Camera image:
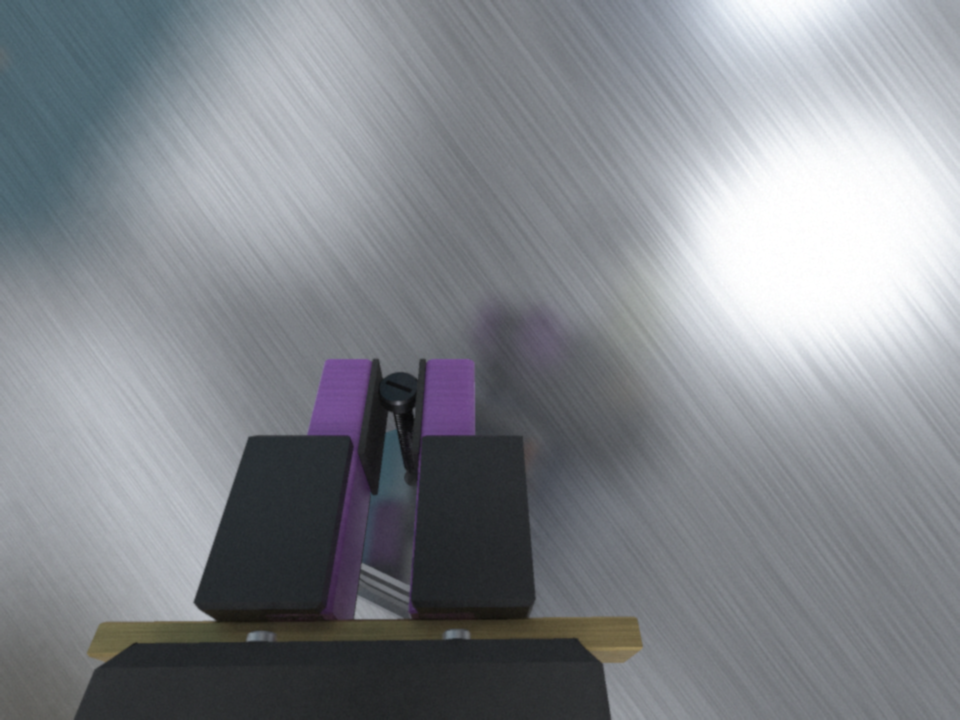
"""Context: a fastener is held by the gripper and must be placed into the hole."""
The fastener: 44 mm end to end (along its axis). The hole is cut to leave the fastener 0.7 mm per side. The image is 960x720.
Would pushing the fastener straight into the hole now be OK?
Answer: Yes. It's lined up and straight, so slide it straight in.

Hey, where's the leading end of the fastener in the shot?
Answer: [412, 466]

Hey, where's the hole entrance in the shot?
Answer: [414, 476]

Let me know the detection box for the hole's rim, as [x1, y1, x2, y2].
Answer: [404, 467, 425, 486]

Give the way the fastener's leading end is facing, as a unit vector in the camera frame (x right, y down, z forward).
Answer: [-0.02, 0.65, 0.76]

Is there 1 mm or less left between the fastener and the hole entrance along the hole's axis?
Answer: no

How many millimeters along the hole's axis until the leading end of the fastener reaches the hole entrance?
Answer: 7.8 mm

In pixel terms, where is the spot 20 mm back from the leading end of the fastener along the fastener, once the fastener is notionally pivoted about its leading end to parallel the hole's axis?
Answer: [407, 434]

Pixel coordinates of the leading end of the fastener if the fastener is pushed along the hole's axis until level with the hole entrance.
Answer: [414, 476]
